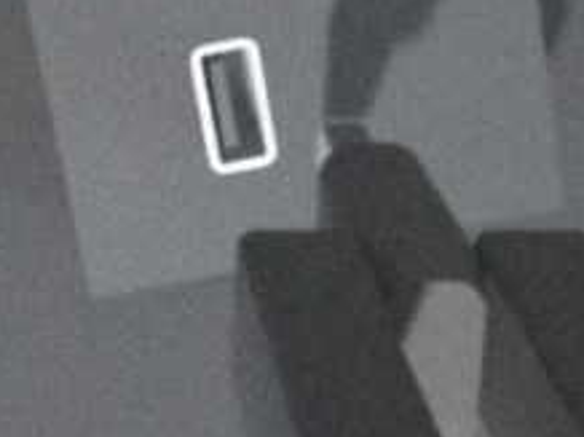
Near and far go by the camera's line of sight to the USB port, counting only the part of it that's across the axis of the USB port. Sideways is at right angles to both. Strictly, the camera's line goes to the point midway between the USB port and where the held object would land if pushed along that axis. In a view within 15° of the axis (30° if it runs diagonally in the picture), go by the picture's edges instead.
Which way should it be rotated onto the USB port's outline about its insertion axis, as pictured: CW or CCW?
CCW

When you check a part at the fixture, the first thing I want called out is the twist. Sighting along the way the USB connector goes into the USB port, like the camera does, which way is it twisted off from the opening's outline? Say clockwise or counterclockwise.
clockwise

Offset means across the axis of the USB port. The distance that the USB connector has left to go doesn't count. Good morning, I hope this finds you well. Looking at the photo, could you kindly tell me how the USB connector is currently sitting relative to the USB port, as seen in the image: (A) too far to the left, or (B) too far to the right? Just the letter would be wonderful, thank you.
B

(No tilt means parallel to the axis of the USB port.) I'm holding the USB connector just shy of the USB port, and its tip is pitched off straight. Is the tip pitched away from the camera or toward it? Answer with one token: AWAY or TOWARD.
AWAY

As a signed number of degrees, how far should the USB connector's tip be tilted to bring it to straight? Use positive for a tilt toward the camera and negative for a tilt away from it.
+2°

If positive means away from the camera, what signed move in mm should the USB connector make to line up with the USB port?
-7.0 mm
